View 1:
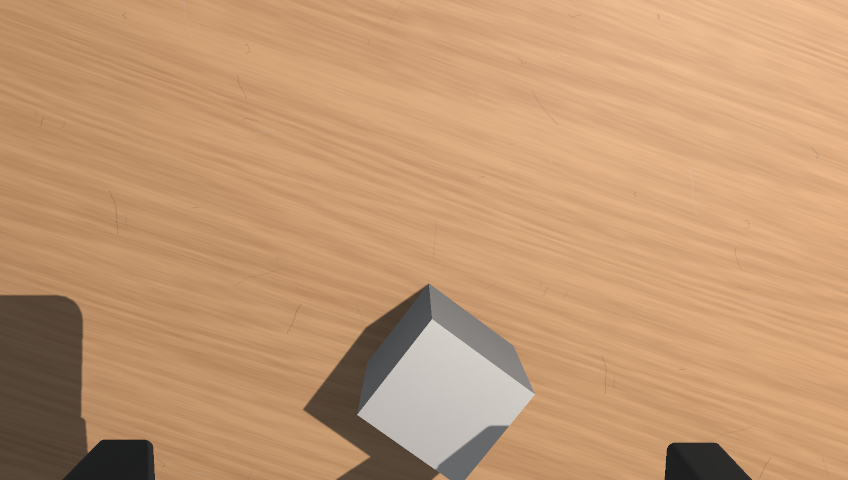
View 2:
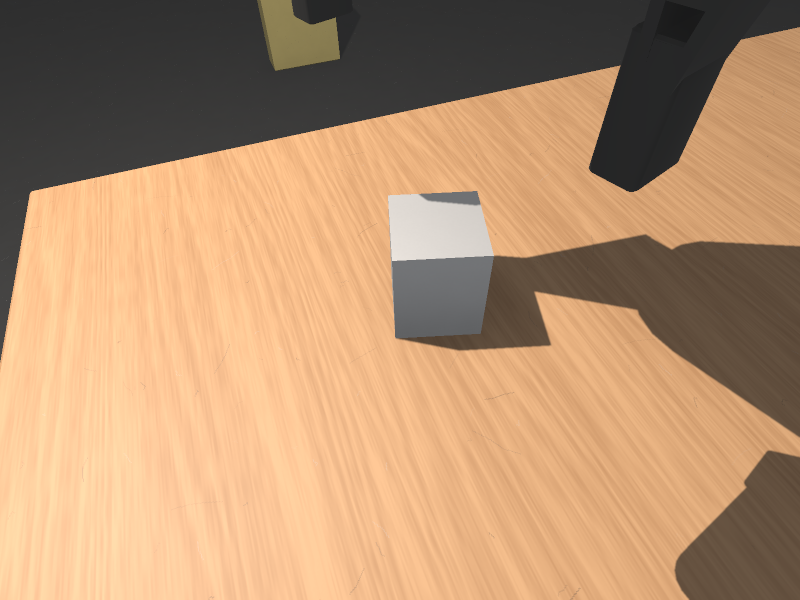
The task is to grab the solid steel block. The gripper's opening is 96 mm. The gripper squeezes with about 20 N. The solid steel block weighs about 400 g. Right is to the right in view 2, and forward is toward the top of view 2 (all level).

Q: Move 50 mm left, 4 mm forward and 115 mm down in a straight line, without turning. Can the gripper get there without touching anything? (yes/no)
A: no
